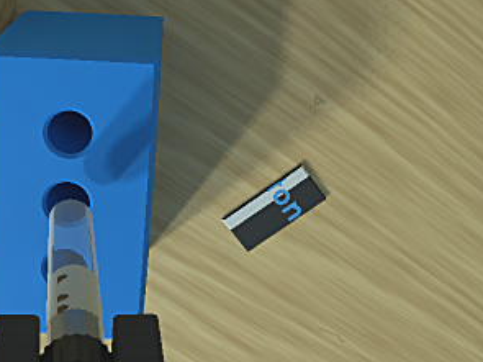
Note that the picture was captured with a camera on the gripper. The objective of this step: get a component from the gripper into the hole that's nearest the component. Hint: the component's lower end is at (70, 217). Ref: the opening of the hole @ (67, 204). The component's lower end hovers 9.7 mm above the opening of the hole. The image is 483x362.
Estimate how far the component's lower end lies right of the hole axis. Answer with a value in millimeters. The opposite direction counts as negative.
1.9

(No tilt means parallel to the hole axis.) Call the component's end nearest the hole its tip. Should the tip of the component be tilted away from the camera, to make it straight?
No

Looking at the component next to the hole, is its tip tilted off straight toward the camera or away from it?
Its tip is tilted off away from the camera.

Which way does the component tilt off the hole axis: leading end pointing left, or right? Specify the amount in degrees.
Left, 8 degrees

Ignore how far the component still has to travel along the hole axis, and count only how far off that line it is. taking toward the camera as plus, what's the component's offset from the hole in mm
+0.9 mm
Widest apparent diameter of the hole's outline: 44 px
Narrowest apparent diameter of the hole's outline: 40 px
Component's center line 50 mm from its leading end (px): (74, 318)
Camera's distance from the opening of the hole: 21.8 cm
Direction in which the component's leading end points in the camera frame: [0.00, -0.34, 0.94]
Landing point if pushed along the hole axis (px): (75, 203)
